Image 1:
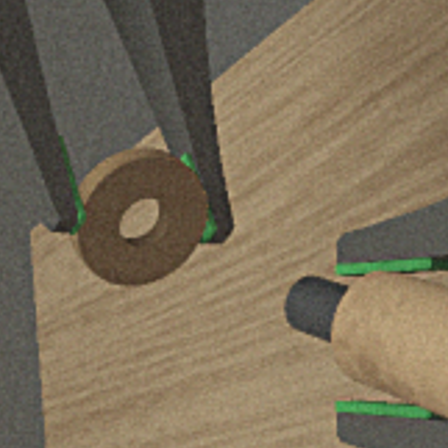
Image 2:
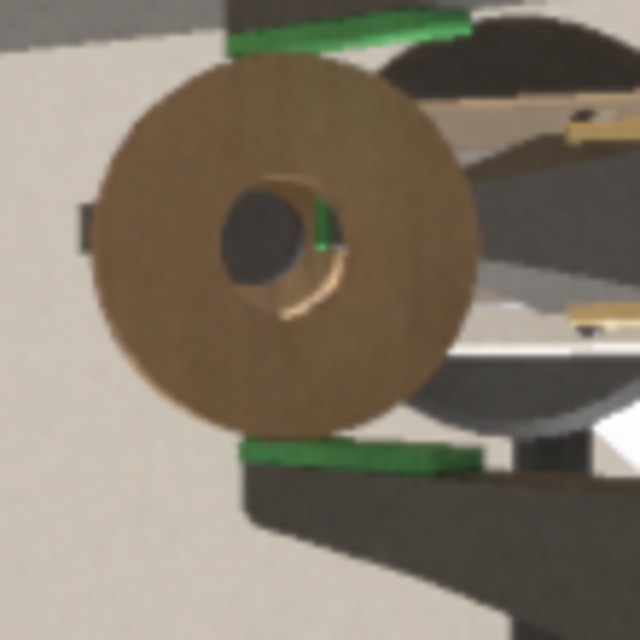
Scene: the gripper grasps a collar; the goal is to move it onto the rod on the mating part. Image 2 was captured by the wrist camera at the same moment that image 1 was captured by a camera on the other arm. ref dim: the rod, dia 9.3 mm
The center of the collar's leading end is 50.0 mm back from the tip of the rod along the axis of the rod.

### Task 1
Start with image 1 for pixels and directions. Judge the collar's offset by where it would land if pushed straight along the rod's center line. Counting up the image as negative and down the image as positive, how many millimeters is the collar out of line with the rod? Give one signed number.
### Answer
-4.7 mm
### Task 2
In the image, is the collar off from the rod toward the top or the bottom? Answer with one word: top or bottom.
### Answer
top
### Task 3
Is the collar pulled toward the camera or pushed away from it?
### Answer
pulled
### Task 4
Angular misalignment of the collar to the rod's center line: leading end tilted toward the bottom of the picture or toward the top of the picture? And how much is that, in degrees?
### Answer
Down, 16 degrees
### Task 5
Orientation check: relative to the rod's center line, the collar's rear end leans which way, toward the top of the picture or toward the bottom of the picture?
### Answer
Up
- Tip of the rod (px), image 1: (307,303)
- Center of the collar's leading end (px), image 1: (144,223)
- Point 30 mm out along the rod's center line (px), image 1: (203,268)
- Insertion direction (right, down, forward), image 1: [0.61, 0.24, -0.76]
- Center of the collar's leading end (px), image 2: (277,248)
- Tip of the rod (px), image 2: (250,237)
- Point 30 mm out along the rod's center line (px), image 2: (227,236)
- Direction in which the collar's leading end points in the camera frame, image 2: [-0.11, 0.06, 0.99]
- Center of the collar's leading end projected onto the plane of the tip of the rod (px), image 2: (303,247)
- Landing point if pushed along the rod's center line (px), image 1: (306,272)
